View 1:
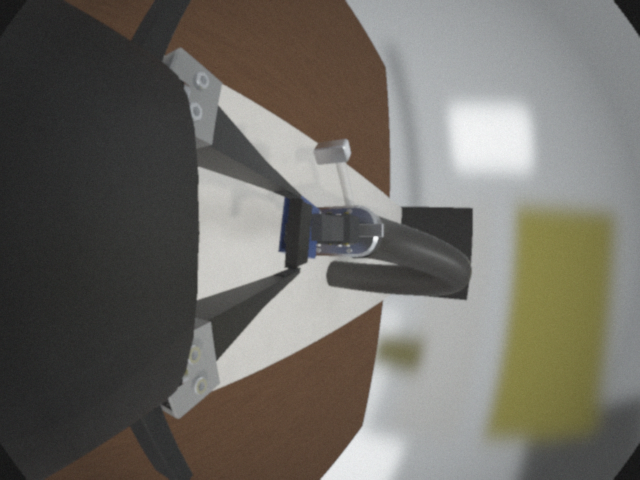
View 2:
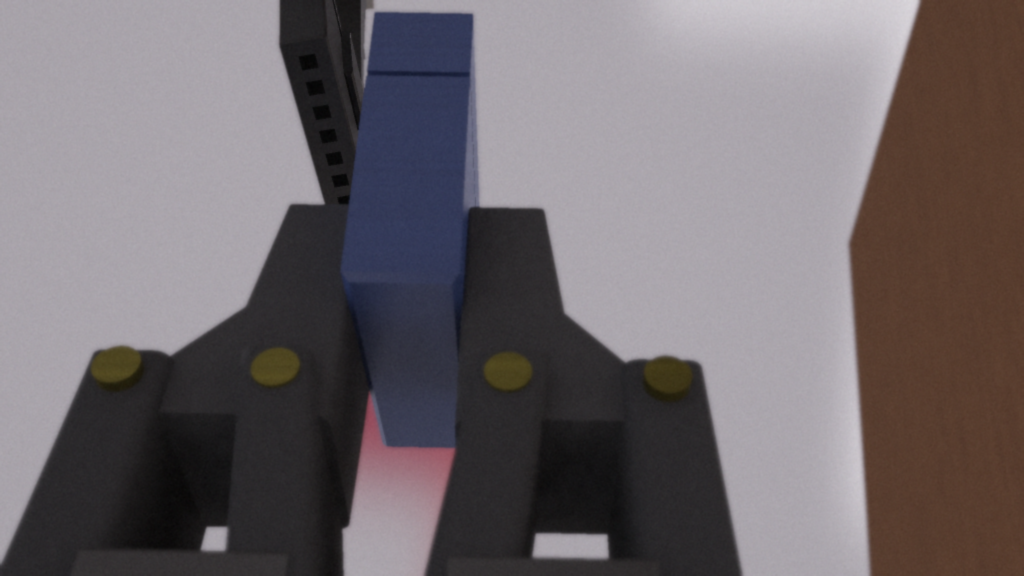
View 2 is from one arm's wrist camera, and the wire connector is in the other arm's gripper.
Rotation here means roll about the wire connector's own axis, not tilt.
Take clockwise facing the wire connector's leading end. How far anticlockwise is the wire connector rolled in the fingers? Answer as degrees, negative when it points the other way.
+5
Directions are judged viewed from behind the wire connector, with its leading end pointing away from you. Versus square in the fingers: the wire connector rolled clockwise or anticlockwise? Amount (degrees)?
5° clockwise
